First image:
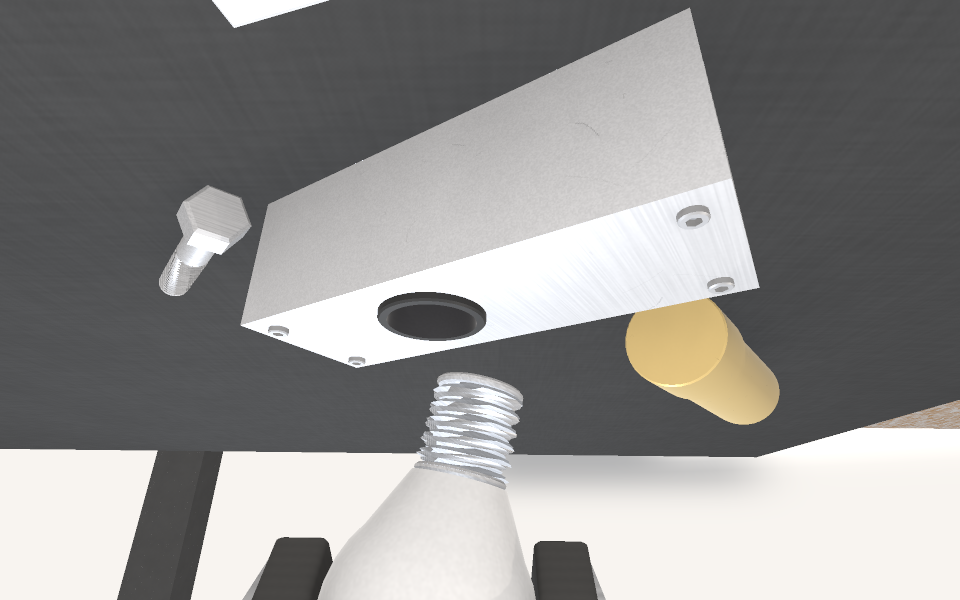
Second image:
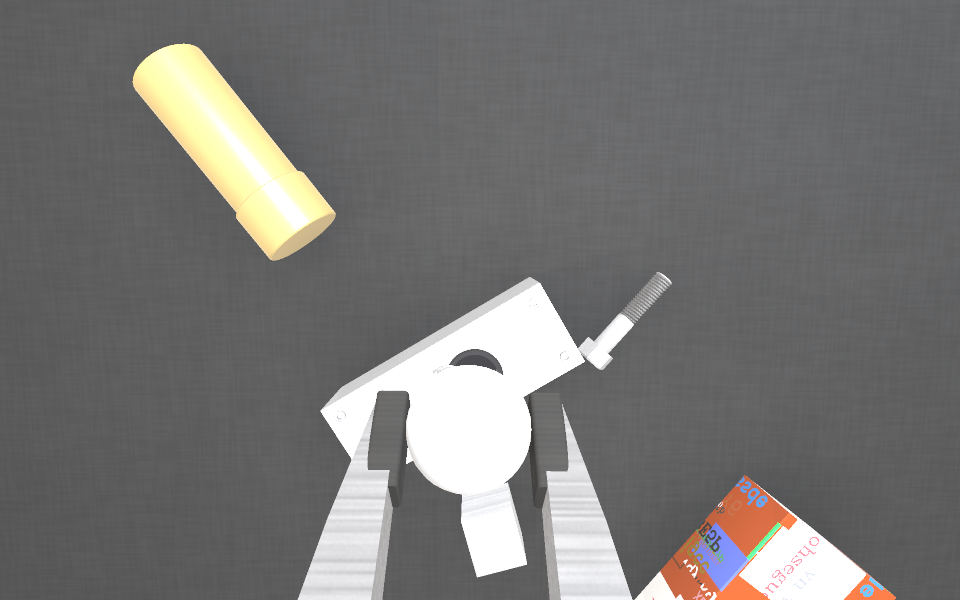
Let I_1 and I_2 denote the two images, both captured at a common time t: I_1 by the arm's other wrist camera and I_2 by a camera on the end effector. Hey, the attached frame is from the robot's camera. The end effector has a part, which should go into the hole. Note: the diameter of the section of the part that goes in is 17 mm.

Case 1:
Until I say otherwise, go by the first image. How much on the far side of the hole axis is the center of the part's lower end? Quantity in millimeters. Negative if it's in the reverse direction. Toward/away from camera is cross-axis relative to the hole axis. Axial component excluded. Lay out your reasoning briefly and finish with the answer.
The first image: leading end at [480, 386], hole at [432, 322]
The second image: leading end at [446, 388], hole at [474, 378]
Let g be the gap along the axis, d the offset away from the first image's camera, and s the offset to the right in the first image
s ≈ 9.8 mm
In the first image it looks 11.4 mm out along the axis: 0.93 g + 0.37 d - 0.02 s = 11.4
In the second image it looks 3.1 mm out along the axis: 0.27 g - 0.96 d - 0.1 s = 3.1
Solving: g = 12.7 mm, d = -0.7 mm
Answer: -0.7

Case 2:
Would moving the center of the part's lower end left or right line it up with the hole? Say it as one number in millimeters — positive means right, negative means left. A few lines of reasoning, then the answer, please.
Leading end at [480, 386], hole at [432, 322]
Gap along the axis ≈ 12.8 mm
Pushed straight in, it lands at [481, 323]
Its miss has a component of 49.5 px right
Scale that way ≈ 5.06 px/mm
Offset = 49.5 / 5.06 = 9.8 mm
Answer: -9.8

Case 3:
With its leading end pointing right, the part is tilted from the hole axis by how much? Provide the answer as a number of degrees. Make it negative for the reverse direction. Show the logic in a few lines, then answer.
Leading end at [480, 386]
30 mm back along its center line: [439, 563]
If it were straight, that would be at [478, 568]
The difference has a component of 38.5 px left
At about 6.18 px/mm, that's 38.5 / 6.18 = 6.2 mm
Its back end leans asin(6.2 / 30) = 12° that way, so its leading end points right
Answer: 12
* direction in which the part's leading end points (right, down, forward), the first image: [0.22, -0.88, 0.41]
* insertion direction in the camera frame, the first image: [0.01, -0.91, 0.42]
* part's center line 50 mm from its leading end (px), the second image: [478, 446]
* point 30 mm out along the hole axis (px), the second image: [475, 404]
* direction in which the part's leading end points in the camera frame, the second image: [-0.22, -0.12, 0.97]
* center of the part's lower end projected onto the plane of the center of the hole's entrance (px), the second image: [448, 378]

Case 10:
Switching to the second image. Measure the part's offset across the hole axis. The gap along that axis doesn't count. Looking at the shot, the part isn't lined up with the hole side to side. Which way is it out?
Left

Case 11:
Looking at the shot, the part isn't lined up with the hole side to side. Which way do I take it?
Right
